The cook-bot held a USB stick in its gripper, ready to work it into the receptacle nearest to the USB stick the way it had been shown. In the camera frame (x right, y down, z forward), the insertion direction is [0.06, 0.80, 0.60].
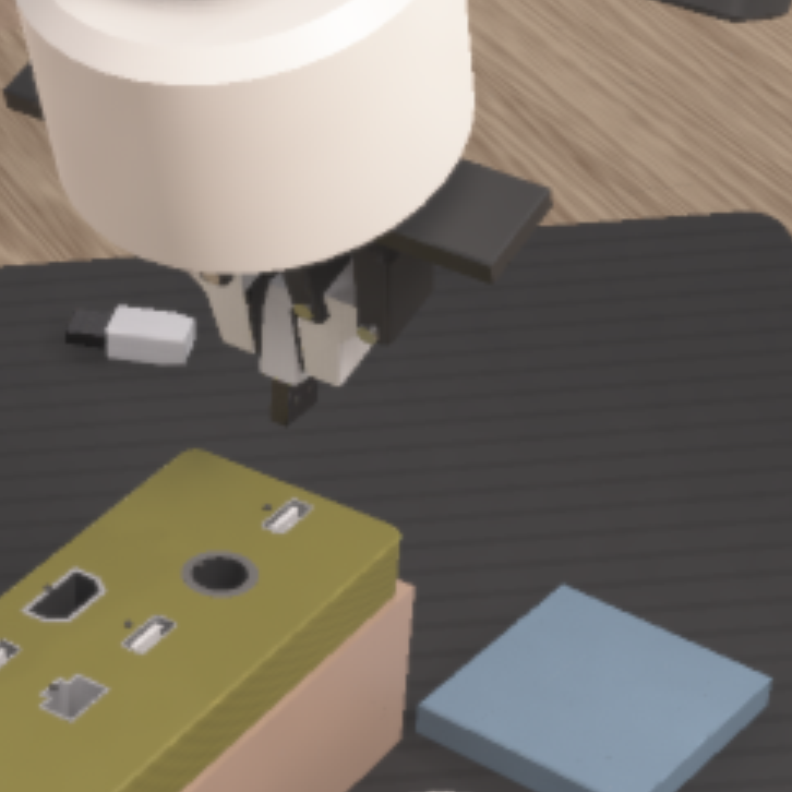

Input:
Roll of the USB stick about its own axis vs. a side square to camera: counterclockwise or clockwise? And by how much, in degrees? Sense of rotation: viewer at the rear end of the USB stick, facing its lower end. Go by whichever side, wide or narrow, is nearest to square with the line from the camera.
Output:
Clockwise, 31 degrees
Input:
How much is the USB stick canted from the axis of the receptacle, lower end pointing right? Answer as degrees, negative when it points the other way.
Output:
0
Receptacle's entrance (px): [287, 516]
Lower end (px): [293, 412]
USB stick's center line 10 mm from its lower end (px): [295, 373]
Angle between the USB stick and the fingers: 19 degrees
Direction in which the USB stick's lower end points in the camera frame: [0.06, 0.80, 0.60]
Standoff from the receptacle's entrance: 28 mm
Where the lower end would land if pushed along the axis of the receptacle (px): [287, 517]
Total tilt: 0 degrees
